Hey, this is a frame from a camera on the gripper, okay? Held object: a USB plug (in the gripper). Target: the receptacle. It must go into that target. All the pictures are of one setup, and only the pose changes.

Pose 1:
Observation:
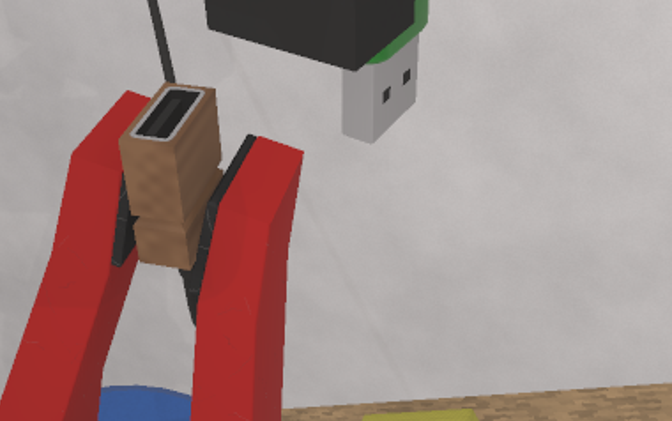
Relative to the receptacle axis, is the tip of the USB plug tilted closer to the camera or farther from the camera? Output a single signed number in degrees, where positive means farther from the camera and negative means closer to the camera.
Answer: 0
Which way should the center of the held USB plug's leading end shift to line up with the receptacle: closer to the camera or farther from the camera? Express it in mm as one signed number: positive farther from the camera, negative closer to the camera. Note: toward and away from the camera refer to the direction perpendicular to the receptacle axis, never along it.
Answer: 11
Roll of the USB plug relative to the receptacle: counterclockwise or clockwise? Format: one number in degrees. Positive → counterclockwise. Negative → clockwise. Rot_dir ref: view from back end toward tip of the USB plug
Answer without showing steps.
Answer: -19
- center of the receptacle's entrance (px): [169, 112]
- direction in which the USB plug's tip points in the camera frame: [-0.02, 0.85, 0.53]

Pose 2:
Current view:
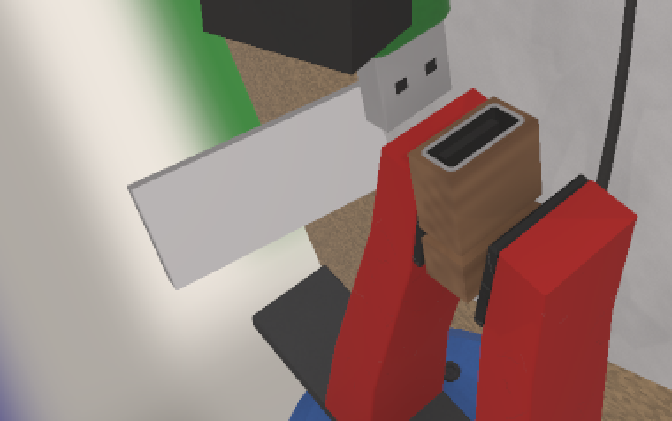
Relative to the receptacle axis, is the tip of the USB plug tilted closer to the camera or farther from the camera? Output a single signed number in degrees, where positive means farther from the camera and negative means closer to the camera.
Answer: 0
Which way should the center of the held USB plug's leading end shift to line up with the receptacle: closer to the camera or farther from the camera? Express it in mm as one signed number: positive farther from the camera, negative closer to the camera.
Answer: -8
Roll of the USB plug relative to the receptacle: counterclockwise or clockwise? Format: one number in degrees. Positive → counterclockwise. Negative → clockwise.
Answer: 2
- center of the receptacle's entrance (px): [473, 136]
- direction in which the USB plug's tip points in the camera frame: [0.15, 0.80, 0.58]

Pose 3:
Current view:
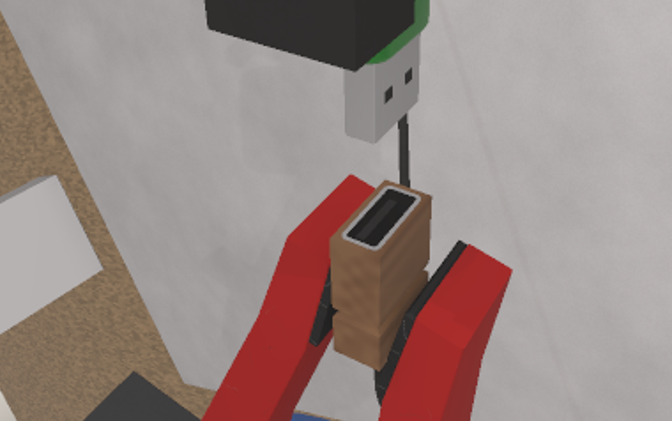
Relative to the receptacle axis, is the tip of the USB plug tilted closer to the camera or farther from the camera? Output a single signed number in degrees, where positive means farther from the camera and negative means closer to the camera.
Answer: 0
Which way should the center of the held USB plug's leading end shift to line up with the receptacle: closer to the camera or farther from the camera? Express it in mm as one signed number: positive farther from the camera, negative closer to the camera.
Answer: 0
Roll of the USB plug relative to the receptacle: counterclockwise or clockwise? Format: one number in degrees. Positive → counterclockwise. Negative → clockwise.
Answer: 0
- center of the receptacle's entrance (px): [382, 216]
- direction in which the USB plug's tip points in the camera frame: [0.00, 0.85, 0.52]
